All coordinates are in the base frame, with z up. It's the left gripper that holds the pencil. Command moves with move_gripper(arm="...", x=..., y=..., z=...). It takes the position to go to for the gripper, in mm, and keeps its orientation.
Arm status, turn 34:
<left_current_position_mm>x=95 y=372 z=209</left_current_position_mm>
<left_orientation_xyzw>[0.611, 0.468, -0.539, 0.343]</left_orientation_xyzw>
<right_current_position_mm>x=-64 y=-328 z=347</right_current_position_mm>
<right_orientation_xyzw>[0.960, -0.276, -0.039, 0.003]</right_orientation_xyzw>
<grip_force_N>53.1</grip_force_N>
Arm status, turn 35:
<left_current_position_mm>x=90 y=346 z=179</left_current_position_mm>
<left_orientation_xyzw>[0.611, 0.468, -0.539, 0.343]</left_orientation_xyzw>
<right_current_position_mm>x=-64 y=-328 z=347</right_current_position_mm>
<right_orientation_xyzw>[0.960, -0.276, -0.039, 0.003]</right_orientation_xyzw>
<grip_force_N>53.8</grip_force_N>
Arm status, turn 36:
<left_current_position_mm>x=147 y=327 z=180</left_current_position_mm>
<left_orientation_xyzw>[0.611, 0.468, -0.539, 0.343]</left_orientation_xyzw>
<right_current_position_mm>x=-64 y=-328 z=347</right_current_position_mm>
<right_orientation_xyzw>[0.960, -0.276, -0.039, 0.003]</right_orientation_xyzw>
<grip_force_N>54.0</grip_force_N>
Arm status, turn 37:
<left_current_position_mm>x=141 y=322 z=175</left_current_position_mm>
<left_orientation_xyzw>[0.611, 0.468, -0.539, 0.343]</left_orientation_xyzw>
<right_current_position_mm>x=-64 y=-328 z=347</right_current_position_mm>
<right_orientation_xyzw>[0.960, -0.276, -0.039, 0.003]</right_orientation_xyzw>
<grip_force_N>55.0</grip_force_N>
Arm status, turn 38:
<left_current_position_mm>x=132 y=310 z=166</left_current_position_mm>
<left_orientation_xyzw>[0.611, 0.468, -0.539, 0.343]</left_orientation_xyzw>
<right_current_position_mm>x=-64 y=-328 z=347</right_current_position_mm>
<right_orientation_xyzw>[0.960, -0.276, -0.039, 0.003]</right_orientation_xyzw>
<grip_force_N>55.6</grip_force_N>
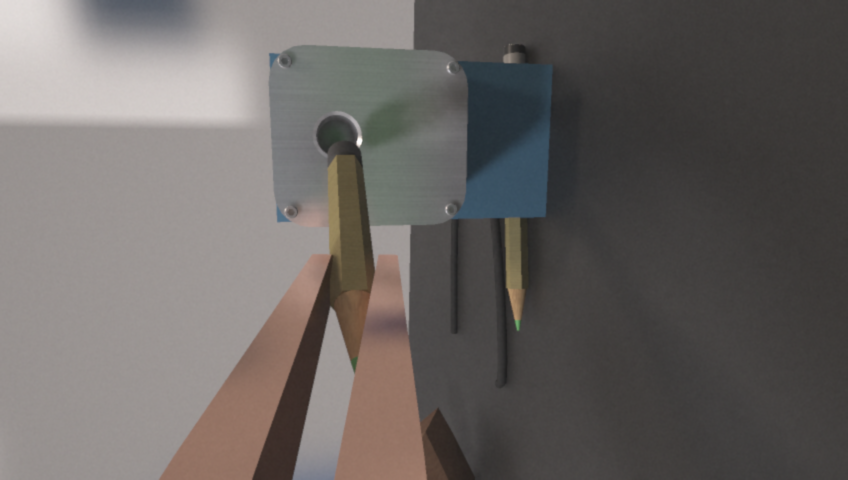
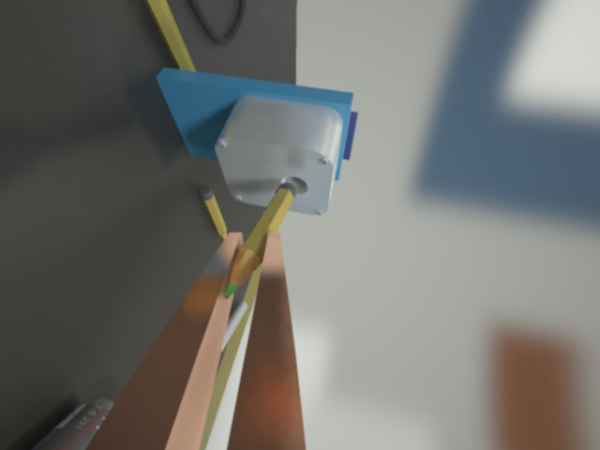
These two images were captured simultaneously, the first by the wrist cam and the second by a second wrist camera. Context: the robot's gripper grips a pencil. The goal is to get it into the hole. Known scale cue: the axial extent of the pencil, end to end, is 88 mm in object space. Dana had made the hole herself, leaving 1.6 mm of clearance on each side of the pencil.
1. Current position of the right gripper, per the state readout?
x=-64 y=-328 z=347

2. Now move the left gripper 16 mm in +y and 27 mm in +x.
move_gripper(arm="left", x=159, y=326, z=166)
